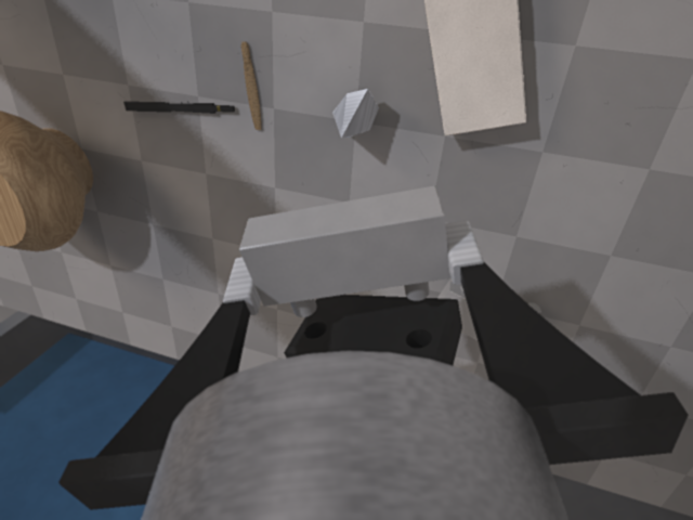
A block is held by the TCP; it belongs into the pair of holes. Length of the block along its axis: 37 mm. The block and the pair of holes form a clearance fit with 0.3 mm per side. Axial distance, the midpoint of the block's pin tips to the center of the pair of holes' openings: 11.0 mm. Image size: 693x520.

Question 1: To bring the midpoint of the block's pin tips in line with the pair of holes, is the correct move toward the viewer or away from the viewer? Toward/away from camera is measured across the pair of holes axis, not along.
Toward

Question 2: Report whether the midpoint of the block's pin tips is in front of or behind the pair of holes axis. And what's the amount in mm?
Behind, 5 mm

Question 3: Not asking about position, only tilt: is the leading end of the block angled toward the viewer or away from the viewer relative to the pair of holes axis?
Away

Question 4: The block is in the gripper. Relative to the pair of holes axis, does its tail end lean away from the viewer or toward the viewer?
Toward

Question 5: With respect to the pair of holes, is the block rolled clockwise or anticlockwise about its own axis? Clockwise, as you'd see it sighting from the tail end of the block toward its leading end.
Anticlockwise

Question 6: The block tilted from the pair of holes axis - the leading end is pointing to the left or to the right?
Left

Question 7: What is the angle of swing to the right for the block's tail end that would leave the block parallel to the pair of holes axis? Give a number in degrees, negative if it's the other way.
-2

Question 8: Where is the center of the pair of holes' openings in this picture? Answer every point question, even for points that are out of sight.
(364, 334)

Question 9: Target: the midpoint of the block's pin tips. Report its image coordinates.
(360, 301)

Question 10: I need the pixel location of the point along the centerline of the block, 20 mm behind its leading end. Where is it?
(349, 259)

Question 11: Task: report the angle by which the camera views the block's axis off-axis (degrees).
47°

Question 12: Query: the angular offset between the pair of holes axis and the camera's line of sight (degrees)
48°

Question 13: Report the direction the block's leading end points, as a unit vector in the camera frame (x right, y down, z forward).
[0.20, 0.77, 0.61]

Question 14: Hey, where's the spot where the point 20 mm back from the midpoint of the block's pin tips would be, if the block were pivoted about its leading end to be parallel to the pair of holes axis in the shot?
(346, 256)

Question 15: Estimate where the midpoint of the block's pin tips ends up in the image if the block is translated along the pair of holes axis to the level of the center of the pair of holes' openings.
(367, 324)
